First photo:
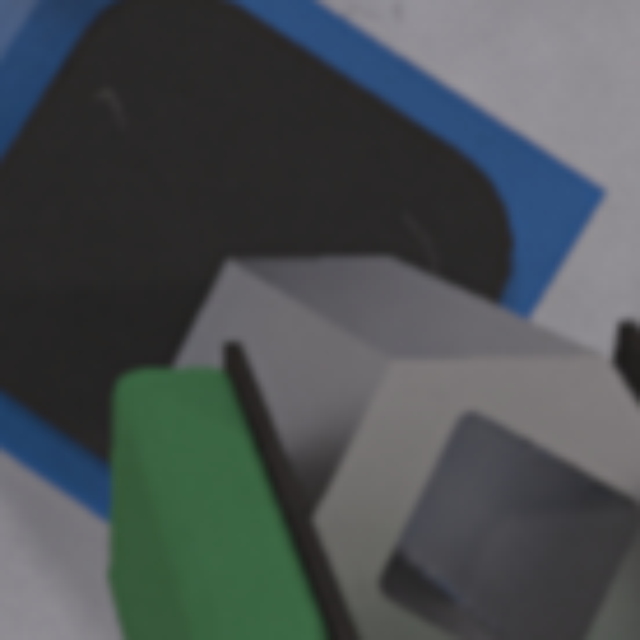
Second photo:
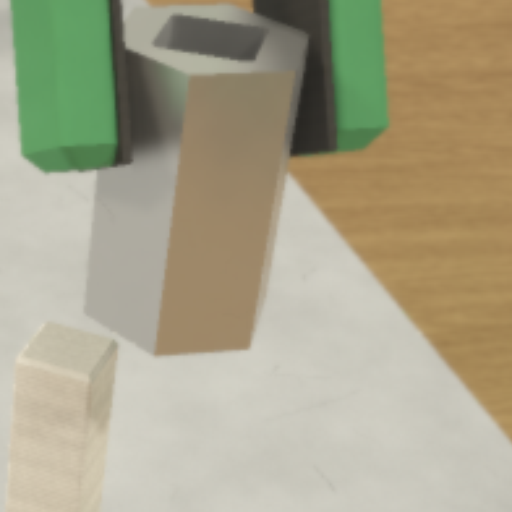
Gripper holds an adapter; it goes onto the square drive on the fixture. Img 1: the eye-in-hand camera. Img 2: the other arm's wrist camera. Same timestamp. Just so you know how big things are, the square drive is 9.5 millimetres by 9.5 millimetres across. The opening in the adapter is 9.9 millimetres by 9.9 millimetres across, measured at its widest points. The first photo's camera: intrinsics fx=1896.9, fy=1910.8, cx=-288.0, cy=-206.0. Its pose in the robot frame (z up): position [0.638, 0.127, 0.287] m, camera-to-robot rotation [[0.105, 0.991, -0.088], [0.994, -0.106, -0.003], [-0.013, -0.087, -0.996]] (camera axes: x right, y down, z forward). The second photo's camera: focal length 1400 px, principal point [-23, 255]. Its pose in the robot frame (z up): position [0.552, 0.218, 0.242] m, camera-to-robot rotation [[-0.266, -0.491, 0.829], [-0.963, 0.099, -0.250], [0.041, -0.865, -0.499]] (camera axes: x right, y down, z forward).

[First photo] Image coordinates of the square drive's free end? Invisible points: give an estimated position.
[417, 476]

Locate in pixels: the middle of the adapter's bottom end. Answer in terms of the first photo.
[313, 399]

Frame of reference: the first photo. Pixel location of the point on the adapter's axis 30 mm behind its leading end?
[501, 541]

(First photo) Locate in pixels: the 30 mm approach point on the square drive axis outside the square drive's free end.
[621, 629]

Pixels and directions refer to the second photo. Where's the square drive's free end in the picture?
[67, 347]

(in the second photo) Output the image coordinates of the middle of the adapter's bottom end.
[175, 309]

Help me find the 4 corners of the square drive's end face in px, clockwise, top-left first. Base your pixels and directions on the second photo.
[48, 321], [113, 338], [89, 374], [21, 355]

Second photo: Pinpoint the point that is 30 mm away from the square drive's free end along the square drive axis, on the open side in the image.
[89, 106]

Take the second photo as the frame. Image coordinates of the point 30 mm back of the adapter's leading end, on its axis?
[209, 48]

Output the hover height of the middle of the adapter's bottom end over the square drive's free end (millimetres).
9.0 mm

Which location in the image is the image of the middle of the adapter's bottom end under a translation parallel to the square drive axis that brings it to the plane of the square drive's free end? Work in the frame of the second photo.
[166, 377]

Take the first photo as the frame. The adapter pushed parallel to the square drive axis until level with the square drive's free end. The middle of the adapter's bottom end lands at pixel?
[274, 369]

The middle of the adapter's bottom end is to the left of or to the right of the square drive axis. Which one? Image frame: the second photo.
Right

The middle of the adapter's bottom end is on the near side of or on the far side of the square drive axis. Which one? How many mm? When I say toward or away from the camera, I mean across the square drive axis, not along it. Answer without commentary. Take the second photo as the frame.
Near side, 3.8 mm

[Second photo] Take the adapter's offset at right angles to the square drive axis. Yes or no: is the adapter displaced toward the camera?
Yes

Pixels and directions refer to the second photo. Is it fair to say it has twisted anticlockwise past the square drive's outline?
Yes

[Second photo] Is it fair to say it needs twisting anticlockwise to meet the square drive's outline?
No

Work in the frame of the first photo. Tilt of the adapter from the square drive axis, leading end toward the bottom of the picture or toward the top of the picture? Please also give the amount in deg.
0 degrees
